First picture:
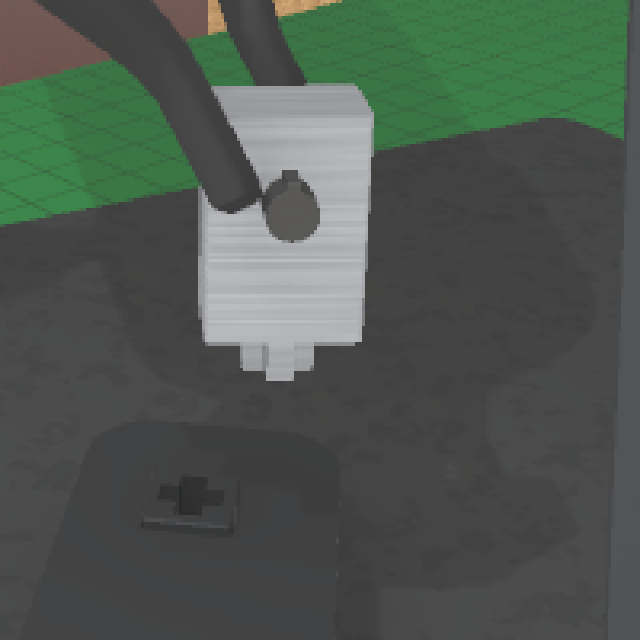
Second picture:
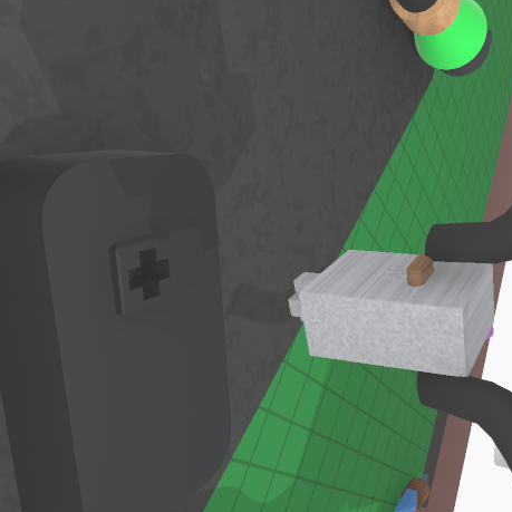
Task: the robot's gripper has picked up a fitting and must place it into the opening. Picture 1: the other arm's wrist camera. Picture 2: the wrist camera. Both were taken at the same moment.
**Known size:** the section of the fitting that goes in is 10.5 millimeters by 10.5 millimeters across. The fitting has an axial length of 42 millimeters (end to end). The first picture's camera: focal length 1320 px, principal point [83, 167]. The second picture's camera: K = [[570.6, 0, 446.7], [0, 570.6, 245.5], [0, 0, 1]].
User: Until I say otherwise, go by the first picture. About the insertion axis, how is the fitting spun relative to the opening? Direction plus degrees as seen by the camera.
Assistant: CCW 10°

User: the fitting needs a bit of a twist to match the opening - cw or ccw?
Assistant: cw

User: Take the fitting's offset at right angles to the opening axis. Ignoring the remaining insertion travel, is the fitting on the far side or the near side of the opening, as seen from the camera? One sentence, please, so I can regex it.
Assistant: It is on the near side.

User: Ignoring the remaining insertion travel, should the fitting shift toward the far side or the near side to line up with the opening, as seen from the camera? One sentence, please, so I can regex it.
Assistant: It should shift toward the far side.

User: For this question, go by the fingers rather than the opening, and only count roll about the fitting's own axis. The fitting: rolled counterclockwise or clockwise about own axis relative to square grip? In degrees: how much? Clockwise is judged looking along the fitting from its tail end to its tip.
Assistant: 26 degrees counterclockwise

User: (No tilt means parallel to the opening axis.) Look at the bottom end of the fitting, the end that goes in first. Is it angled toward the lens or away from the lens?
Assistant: toward

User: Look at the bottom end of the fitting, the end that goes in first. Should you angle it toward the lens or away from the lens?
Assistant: away
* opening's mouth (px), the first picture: [191, 495]
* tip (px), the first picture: [275, 365]
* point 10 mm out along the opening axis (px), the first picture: [190, 443]
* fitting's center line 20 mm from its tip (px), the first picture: [279, 243]
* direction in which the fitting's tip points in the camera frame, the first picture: [0.02, 0.94, 0.33]
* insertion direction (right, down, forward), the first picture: [0.03, 0.93, 0.36]
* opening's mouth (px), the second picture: [149, 273]
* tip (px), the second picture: [301, 296]
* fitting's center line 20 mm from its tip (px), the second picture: [382, 305]
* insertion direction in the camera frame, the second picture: [-0.95, -0.10, 0.31]
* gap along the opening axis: 29 mm
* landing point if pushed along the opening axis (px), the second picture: [197, 281]
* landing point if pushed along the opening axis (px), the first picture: [272, 524]

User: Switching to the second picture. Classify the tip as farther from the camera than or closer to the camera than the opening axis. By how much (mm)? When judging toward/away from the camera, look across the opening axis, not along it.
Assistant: 15 mm farther

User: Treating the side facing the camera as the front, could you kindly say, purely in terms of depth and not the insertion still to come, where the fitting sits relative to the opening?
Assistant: Behind it
